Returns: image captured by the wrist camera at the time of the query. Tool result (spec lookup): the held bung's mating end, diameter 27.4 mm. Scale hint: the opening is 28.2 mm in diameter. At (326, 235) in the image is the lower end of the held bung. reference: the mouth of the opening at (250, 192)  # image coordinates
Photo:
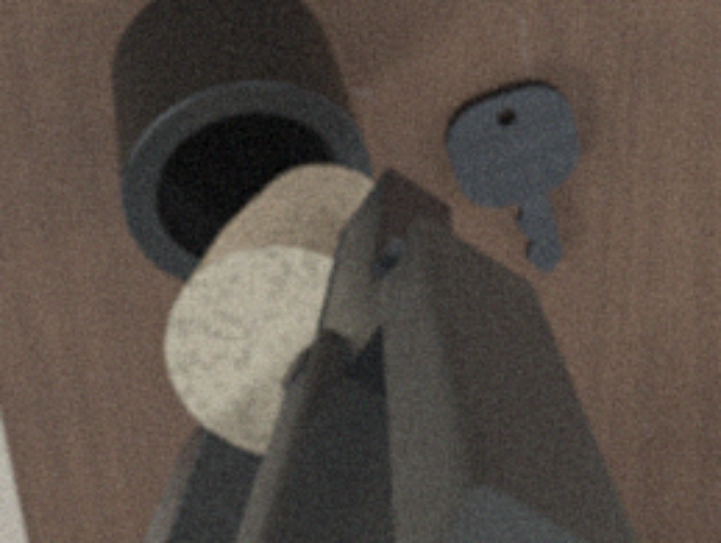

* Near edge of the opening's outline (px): (229, 115)
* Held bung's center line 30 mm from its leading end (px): (290, 333)
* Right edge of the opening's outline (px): (340, 168)
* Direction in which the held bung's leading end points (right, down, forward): [0.04, -0.29, 0.95]
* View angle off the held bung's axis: 25.8 deg
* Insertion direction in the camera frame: [-0.27, -0.47, 0.84]
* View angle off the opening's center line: 33.9 deg
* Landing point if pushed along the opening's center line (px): (312, 187)
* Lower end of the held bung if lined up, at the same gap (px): (260, 241)
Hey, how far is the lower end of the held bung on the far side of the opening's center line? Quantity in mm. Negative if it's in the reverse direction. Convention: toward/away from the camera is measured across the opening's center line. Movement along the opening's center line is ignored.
2.0
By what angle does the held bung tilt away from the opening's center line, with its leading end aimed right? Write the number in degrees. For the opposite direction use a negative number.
15.5
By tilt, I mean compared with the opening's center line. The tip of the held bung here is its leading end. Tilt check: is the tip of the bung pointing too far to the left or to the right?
right
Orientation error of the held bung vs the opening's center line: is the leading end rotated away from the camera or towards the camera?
Away
